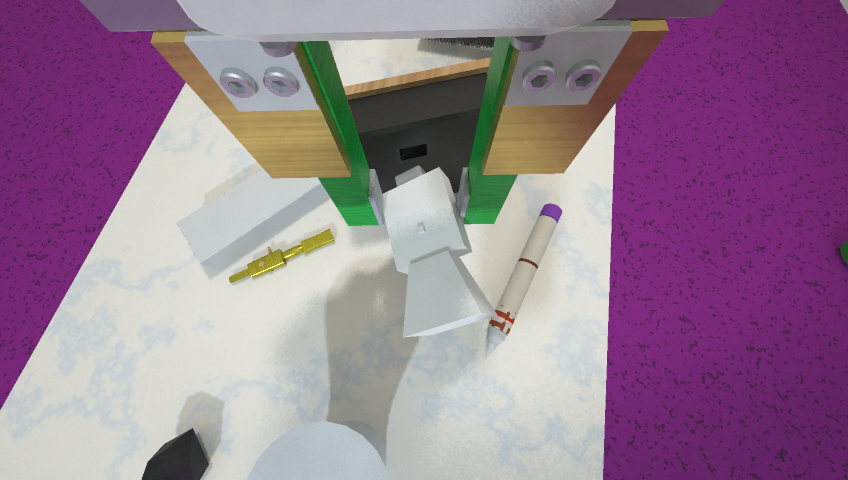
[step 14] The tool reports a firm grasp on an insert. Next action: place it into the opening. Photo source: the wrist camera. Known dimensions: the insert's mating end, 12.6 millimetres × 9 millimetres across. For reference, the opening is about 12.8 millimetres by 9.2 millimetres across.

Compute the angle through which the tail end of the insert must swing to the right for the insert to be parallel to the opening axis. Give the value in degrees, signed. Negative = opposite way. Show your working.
Tip at x=410, y=174
50 mm back along its center line: x=440, y=280
If it were straight, that would be at x=438, y=281
The difference has a component of 2.6 px to the right
At about 2.51 px/mm, that's 2.6 / 2.51 = 1.0 mm
Its tail end leans asin(1.0 / 50) = 1° that way, so its tip points to the left
Answer: -1
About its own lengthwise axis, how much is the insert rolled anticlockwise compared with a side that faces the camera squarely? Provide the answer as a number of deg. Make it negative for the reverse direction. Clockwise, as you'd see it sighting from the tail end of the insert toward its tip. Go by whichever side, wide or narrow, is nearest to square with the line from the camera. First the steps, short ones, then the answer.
Across its tip, its midline runs from x=399, y=180 to x=422, y=169
Square to the camera, that would run from x=398, y=178 to x=423, y=171
So it's rolled about 18° anticlockwise
Answer: 18
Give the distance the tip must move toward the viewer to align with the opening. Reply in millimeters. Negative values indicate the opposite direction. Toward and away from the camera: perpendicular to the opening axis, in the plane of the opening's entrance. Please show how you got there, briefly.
Tip at x=410, y=174, opening at x=413, y=152
Gap along the axis ≈ 12.2 mm
Pushed straight in, it lands at x=405, y=152
Its miss has a component of 2.3 px toward the viewer
Scale that way ≈ 1.26 px/mm
Offset = 2.3 / 1.26 = 1.8 mm
Answer: -1.8
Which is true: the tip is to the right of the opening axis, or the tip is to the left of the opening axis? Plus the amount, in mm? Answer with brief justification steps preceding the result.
Tip at x=410, y=174, opening at x=413, y=152
Gap along the axis ≈ 12.2 mm
Pushed straight in, it lands at x=405, y=152
Its miss has a component of 8.1 px to the left
Scale that way ≈ 2.16 px/mm
Offset = 8.1 / 2.16 = 3.7 mm
Answer: 3.7 mm left
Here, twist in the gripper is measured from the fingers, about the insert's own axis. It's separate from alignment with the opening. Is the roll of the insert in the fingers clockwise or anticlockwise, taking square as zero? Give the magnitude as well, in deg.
23 deg anticlockwise
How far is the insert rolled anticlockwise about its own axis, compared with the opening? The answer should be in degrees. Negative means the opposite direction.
23
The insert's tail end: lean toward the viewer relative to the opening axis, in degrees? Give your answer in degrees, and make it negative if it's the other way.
1
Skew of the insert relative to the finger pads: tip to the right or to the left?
Left
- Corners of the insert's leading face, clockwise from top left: x=395, y=176, x=418, y=164, x=426, y=173, x=403, y=184
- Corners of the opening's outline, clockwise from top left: x=399, y=149, x=426, y=143, x=427, y=155, x=401, y=160
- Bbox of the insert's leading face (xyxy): [395, 164, 426, 184]
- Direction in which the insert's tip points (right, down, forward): [-0.25, -0.91, 0.34]
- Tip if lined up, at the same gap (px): x=419, y=174
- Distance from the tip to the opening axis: 4.2 mm
